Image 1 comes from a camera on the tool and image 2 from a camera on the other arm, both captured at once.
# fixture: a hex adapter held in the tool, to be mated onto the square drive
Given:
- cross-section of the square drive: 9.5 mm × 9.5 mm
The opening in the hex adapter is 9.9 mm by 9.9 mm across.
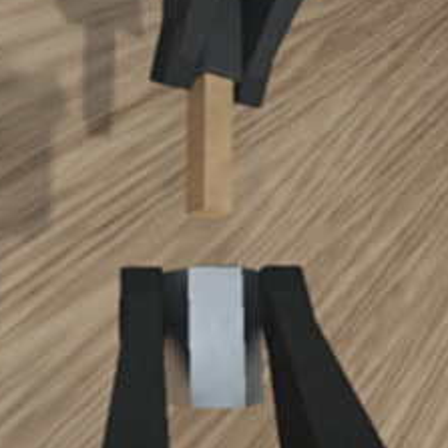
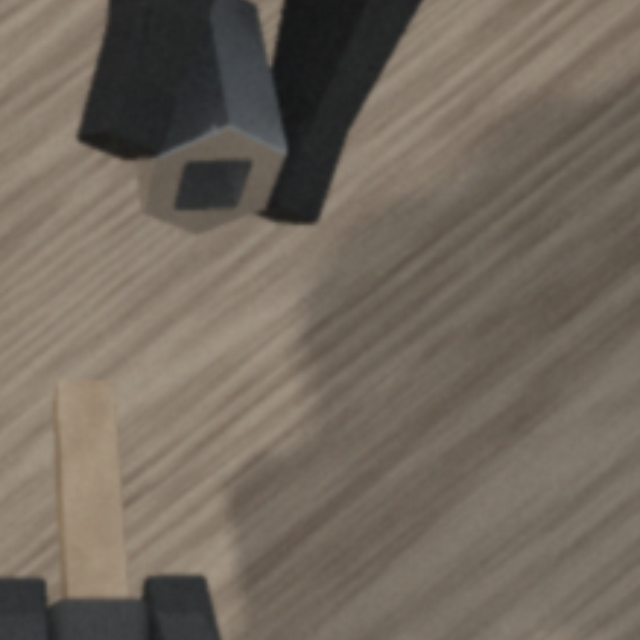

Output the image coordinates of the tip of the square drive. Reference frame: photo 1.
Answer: [208, 213]
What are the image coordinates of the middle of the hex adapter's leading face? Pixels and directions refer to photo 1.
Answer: [210, 270]
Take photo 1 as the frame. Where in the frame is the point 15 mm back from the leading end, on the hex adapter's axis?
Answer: [212, 338]
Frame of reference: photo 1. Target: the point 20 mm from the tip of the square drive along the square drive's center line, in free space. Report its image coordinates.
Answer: [208, 286]
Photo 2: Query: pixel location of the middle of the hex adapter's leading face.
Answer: [212, 185]
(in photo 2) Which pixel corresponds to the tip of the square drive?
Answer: [82, 396]
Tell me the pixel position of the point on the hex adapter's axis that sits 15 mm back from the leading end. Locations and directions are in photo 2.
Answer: [198, 107]
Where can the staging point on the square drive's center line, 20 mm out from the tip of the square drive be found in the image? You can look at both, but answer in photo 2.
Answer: [76, 295]
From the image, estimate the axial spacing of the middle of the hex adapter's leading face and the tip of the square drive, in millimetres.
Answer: 19.4 mm
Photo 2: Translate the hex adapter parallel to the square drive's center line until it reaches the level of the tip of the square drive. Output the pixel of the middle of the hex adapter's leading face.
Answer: [225, 296]
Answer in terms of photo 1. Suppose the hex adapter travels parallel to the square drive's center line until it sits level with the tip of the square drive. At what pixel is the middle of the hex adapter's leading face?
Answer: [211, 185]
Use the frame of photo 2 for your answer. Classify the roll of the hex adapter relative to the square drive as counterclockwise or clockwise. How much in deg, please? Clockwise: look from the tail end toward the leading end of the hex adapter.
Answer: 0 degrees
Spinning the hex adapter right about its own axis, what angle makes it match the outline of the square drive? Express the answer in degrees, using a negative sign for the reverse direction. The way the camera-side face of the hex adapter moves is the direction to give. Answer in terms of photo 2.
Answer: 0
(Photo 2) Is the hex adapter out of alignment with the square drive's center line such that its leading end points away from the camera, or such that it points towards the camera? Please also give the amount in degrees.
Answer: away, 1 degree
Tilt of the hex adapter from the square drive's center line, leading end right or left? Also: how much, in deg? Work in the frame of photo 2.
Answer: right, 2 degrees
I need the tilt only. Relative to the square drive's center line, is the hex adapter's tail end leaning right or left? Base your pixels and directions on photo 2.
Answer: left
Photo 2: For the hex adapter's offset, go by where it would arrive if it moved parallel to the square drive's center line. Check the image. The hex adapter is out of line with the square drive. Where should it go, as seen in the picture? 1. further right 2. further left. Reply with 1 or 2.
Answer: 2
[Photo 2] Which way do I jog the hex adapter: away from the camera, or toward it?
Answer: away
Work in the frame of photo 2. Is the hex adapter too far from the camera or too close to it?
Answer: Too close to the camera, by 21.7 mm.
